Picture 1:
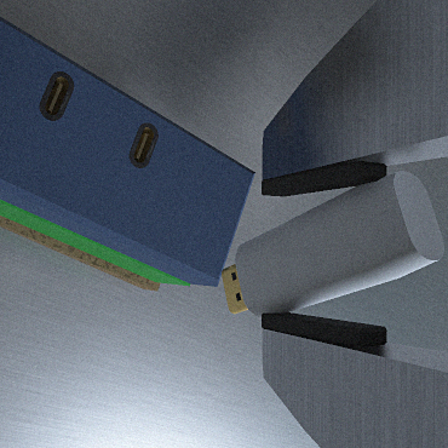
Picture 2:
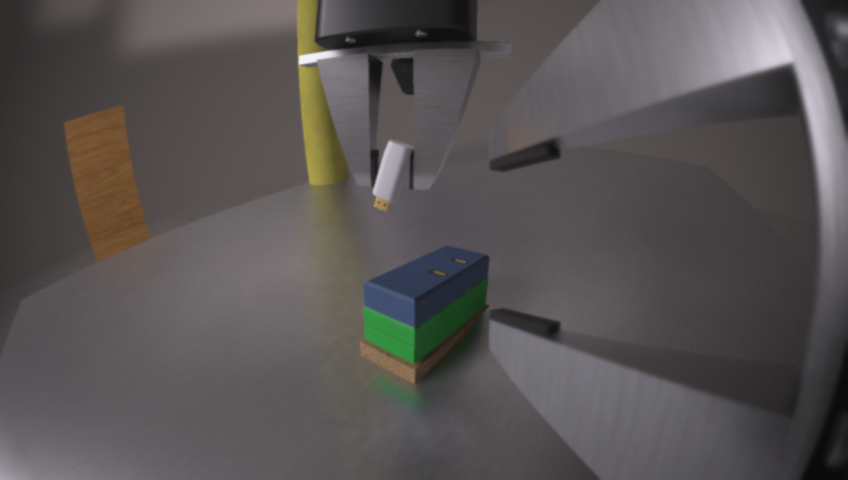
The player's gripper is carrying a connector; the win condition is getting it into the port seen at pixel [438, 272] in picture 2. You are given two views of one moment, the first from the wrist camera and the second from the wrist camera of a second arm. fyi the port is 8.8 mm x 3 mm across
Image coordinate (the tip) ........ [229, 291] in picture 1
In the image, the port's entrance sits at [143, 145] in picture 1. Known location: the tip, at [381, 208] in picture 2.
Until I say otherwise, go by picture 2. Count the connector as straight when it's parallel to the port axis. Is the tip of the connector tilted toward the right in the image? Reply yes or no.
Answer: no

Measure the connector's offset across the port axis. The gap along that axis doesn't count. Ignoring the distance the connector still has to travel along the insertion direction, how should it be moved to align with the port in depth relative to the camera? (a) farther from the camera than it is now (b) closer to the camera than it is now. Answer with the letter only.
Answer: b

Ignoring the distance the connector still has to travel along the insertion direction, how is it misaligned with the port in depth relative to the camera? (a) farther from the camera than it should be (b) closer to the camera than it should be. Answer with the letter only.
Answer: a

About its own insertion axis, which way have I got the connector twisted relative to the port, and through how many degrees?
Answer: Counterclockwise, through 22.0 degrees.

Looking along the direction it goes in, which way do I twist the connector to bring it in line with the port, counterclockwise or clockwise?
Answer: Twist it 22.0° clockwise.

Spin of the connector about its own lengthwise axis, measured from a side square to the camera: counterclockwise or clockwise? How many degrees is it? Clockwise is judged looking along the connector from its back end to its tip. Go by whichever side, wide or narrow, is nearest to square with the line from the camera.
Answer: Unclear from this view: somewhere between 33.0 degrees clockwise and 3.0 degrees clockwise. A closer look or another angle would help.

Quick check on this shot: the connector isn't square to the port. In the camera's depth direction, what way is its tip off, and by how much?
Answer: Away from the camera, 10.5°

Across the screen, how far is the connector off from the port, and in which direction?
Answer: 30.6 mm to the left

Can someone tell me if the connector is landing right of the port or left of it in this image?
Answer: It's landing left of it.
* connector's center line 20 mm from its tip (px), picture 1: [316, 256]
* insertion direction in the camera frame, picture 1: [-0.48, -0.01, 0.88]
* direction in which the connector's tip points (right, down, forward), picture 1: [-0.53, 0.31, 0.79]
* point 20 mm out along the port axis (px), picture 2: [439, 236]
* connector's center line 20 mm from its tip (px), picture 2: [391, 173]
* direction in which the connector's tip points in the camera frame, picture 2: [-0.31, 0.84, 0.44]
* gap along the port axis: 32.6 mm
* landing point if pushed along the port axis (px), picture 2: [382, 266]
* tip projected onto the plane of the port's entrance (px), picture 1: [145, 281]
